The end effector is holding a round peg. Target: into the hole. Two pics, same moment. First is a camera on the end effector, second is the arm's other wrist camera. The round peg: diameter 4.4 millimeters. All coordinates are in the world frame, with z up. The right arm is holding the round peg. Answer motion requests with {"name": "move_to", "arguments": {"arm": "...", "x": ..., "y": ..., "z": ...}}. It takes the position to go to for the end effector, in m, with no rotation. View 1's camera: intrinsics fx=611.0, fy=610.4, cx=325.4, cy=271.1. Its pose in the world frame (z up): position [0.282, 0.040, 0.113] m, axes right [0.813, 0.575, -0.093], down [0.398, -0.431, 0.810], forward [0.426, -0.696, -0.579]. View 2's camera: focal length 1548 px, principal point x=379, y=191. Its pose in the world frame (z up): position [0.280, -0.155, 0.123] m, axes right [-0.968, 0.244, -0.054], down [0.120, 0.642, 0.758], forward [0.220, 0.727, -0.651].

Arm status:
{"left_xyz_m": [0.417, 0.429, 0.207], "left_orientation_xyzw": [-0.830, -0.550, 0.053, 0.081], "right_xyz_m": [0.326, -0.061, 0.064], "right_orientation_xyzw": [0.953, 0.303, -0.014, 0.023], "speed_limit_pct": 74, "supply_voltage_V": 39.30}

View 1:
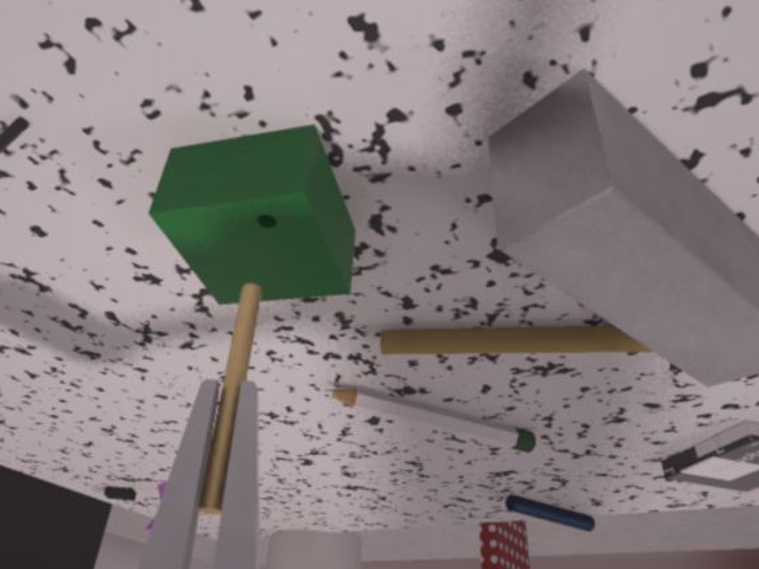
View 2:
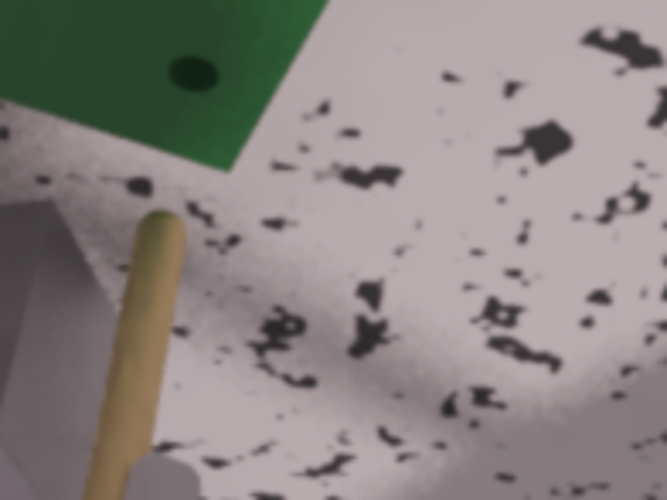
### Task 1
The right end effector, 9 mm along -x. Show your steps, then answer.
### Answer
Now at [0.326, -0.061, 0.064]
Move by [-0.009, 0.000, 0.000]
x: 0.326 - 0.009 = 0.317
y: -0.061 + 0.000 = -0.061
z: 0.064 + 0.000 = 0.064
So: {"name": "move_to", "arguments": {"arm": "right", "x": 0.317, "y": -0.061, "z": 0.064}}
